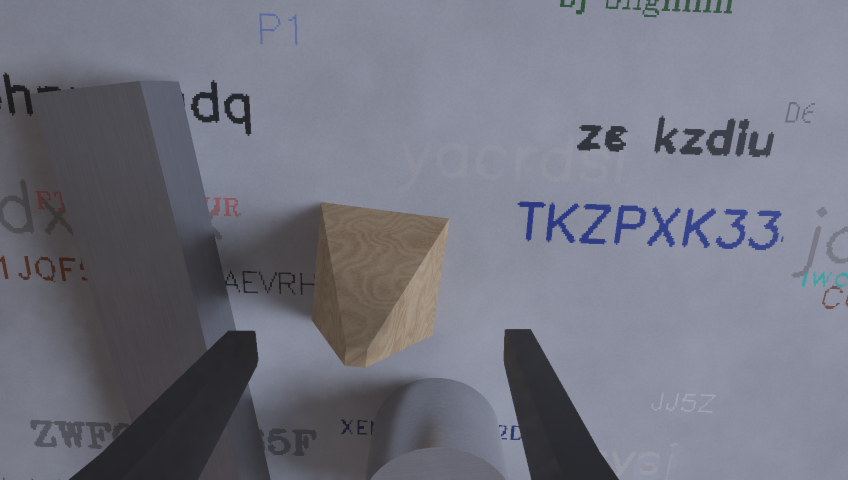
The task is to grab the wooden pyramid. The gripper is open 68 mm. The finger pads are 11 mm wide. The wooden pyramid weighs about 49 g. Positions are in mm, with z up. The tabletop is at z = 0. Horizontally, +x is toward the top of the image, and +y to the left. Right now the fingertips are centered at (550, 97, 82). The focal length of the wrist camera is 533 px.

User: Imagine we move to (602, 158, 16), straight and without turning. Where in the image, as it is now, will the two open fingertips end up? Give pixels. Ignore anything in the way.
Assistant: (135, 132) and (319, 130)

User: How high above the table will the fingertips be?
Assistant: 16 mm

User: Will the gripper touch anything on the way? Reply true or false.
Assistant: true
